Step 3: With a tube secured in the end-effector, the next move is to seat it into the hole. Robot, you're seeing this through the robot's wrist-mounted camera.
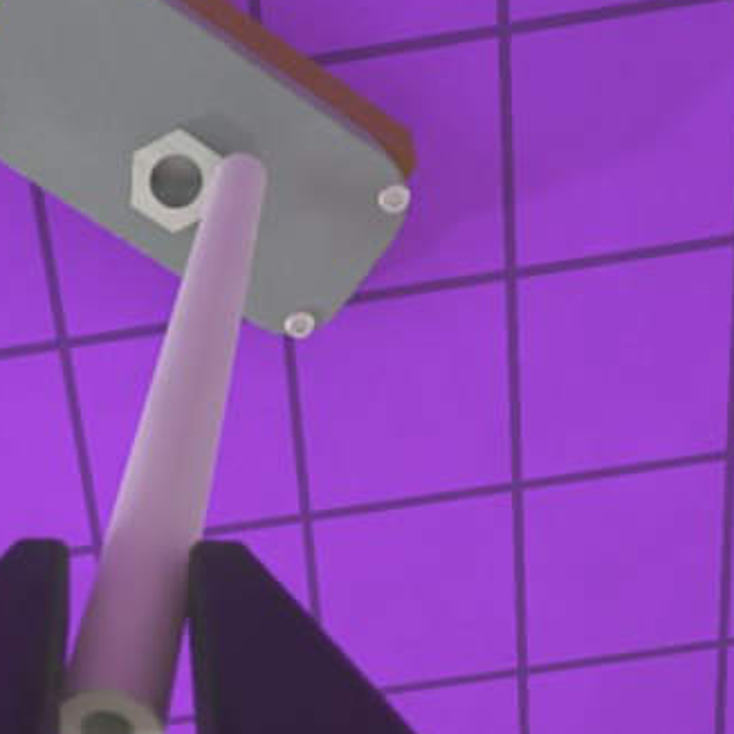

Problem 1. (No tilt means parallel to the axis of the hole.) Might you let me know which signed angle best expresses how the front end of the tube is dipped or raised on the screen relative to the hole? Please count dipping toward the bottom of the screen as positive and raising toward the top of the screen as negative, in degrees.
-7°
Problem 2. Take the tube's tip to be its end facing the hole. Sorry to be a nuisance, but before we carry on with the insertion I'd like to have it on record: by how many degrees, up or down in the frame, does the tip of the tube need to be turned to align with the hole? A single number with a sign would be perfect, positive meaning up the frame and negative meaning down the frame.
-7°
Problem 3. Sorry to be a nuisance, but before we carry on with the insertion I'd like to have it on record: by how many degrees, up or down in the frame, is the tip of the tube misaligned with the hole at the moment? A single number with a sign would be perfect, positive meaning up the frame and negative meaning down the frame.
+7°
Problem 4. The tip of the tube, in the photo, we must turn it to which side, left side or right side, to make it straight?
left
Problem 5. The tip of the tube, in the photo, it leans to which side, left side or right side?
right
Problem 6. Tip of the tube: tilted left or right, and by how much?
Right by 5°
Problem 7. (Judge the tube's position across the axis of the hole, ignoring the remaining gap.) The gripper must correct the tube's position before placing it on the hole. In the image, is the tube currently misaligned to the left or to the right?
To the right
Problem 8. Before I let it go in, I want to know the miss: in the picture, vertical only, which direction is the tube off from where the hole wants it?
Up
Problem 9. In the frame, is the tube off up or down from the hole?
up
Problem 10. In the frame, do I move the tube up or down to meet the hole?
down
